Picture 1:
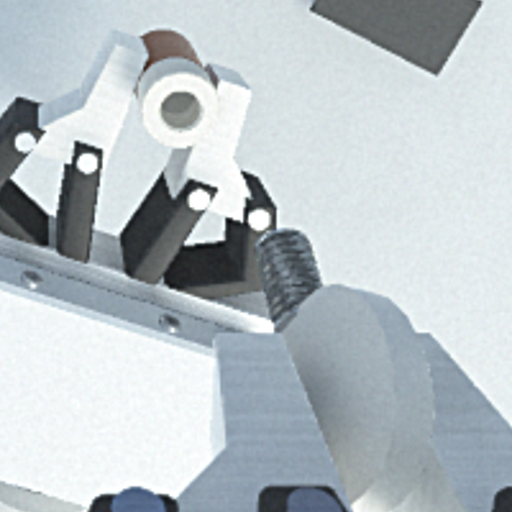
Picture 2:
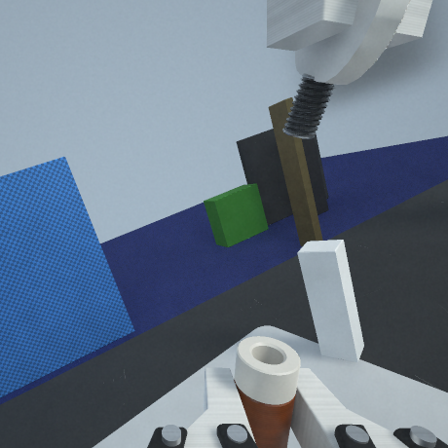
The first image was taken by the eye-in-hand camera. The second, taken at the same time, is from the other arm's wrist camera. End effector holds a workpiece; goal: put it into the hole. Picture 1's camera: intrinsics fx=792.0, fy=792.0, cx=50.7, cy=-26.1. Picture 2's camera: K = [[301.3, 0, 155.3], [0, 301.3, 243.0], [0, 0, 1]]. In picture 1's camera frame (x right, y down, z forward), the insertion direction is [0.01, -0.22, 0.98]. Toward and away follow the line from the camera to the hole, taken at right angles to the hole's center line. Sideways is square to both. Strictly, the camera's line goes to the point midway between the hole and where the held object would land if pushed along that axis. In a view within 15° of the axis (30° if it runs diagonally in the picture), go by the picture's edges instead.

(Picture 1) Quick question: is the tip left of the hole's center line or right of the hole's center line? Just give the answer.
Right
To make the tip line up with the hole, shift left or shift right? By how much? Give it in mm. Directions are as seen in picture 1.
6 mm left
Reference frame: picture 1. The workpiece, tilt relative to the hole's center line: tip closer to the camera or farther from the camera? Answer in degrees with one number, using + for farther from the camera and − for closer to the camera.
-19.2
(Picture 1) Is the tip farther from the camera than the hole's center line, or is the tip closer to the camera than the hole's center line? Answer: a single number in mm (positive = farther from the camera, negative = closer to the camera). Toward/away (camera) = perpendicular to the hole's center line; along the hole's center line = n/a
-2
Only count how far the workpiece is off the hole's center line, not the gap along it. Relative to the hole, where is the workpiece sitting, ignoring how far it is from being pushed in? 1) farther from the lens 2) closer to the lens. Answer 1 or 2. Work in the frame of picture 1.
2
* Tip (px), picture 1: (281, 245)
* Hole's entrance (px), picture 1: (181, 110)
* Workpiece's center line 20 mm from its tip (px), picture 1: (319, 384)
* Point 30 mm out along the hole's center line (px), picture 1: (206, 175)
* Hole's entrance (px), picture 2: (267, 352)
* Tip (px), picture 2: (298, 134)
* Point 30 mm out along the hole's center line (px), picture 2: (279, 254)
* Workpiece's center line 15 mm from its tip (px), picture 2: (324, 65)
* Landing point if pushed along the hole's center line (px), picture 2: (272, 340)
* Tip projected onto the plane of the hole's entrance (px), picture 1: (205, 91)
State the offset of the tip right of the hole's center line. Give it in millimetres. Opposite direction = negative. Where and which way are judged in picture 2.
+1
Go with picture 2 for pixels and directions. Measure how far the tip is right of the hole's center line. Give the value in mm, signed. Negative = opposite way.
+1
